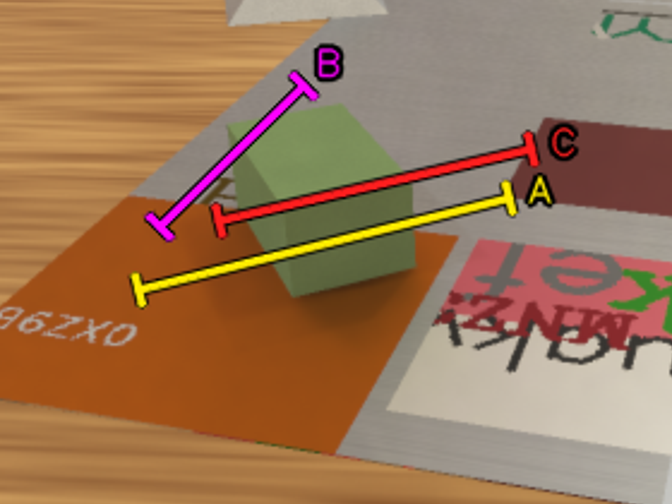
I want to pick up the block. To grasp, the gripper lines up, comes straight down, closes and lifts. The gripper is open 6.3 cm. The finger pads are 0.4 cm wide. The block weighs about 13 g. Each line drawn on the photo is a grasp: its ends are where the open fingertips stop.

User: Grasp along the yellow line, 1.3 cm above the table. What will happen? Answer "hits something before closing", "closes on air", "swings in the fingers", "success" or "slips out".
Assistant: closes on air
